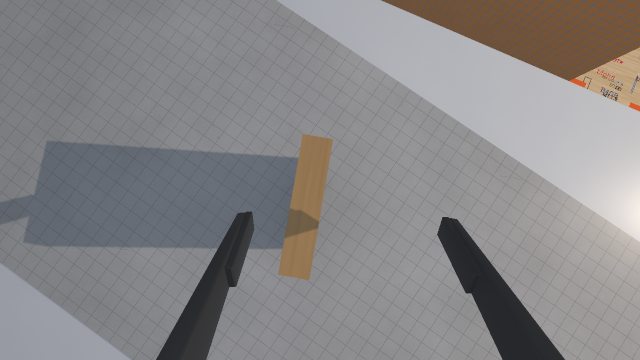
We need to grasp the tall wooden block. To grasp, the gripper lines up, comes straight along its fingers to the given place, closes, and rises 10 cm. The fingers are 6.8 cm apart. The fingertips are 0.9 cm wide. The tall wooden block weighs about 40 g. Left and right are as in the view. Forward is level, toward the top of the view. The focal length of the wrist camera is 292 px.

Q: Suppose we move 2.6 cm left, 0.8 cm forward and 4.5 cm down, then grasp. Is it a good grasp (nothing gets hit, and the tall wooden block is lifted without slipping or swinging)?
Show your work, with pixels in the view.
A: Open fingertips: (223, 198) and (353, 202)
Their height above the table: 5.3 cm
Way in: clear.
The fingers overlap it by 3.2 cm from their tips.
Width at the pads: 1.8 cm
Once gripped, the pads press on it head-on.
Weight: about 40 g
Center of mass: (309, 204)
The pads can hold that.
Answer: Yes.

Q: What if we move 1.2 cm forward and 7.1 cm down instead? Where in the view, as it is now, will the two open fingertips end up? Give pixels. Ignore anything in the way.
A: (280, 192) and (391, 195)

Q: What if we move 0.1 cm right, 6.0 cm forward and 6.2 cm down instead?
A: (279, 110) and (394, 113)

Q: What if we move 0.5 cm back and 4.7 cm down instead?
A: (273, 224) and (402, 227)

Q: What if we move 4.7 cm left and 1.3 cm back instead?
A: (123, 257) and (311, 262)
